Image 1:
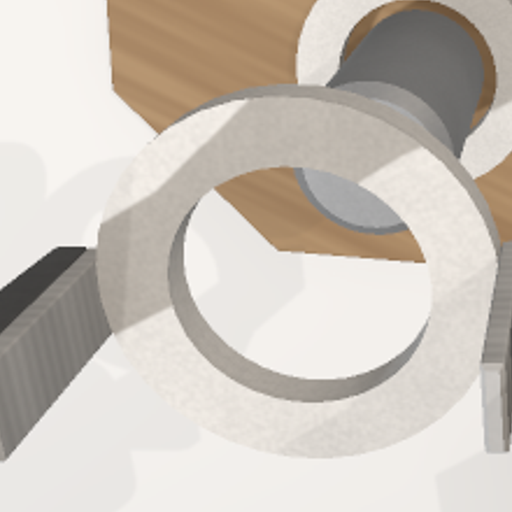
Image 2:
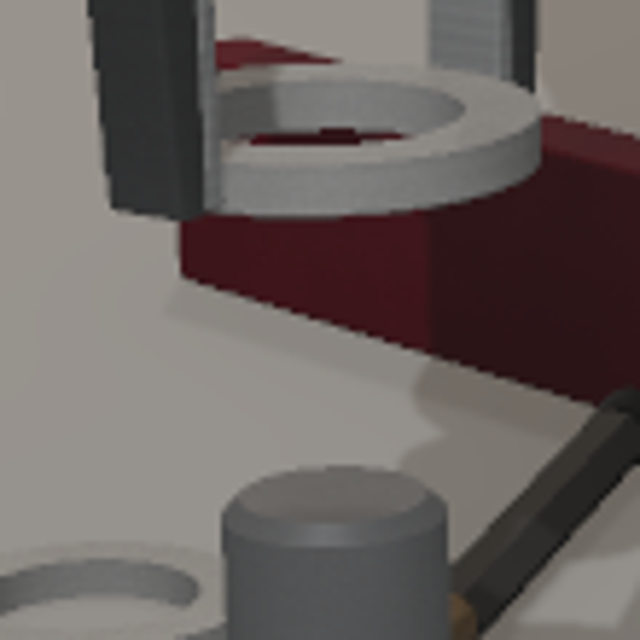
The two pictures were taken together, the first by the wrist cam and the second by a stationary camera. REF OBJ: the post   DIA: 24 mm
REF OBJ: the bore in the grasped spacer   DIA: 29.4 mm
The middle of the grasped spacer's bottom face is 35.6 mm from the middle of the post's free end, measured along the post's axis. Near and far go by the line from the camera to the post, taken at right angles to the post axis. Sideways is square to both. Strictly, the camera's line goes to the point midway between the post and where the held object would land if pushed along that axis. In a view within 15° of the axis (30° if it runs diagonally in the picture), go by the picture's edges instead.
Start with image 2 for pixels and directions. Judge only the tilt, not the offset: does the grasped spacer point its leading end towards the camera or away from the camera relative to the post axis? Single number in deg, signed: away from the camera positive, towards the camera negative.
0.0
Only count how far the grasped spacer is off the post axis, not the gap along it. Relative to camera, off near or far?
Near
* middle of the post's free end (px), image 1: (370, 164)
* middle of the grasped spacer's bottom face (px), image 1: (311, 270)
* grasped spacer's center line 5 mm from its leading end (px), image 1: (301, 288)
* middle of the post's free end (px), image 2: (333, 494)
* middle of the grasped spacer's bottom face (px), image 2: (322, 163)
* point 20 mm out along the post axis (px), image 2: (327, 309)
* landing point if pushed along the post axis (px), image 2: (334, 496)
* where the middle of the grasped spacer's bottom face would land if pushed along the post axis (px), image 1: (366, 168)
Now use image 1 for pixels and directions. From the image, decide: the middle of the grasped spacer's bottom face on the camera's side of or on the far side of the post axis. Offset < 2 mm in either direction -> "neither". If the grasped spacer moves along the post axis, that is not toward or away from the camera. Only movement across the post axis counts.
neither
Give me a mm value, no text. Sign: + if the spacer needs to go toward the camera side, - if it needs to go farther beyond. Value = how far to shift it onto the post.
1
